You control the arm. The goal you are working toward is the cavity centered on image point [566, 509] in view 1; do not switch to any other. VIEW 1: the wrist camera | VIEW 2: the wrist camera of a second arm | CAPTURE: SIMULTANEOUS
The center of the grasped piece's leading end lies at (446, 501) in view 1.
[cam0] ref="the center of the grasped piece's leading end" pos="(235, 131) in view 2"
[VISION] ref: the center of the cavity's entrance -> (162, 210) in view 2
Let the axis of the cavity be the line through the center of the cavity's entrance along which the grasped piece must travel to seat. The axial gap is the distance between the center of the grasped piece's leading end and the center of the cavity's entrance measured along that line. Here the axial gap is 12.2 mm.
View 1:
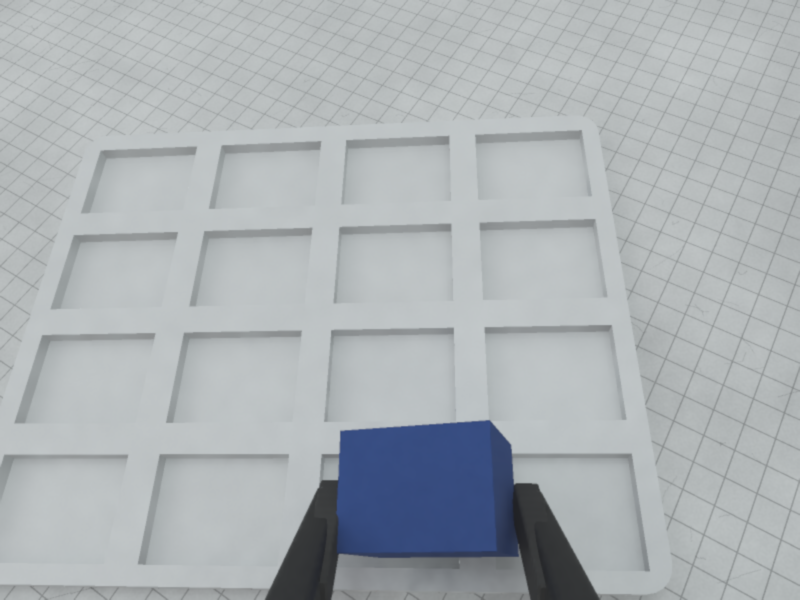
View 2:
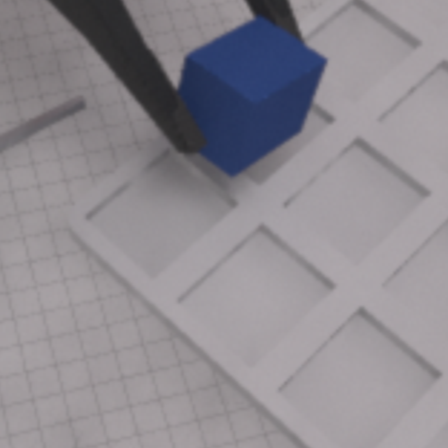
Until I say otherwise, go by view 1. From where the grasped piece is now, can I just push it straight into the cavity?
Not yet. Swing the grasped piece's upper end 14° right and 4° toward the top of the picture, pivoting on its lower end. Shift the grasped piece 35 mm right. Then slide it straight in.
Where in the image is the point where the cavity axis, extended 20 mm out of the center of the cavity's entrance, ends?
(577, 495)
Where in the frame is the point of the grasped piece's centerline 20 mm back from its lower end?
(425, 492)
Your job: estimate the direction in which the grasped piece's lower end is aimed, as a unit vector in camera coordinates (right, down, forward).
[0.32, 0.39, 0.87]
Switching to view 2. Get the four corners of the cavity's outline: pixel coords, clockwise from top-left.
(83, 216), (170, 145), (239, 203), (153, 279)
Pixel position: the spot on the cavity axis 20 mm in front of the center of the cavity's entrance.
(166, 177)
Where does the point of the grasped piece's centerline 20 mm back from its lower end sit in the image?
(249, 84)
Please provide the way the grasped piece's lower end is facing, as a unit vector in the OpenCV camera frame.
[-0.17, 0.67, 0.72]
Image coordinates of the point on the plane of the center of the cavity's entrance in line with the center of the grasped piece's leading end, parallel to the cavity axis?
(230, 151)
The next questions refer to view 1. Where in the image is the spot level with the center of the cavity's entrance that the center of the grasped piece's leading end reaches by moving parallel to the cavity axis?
(446, 509)
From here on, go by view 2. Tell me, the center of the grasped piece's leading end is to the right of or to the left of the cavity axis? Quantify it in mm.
20 mm right
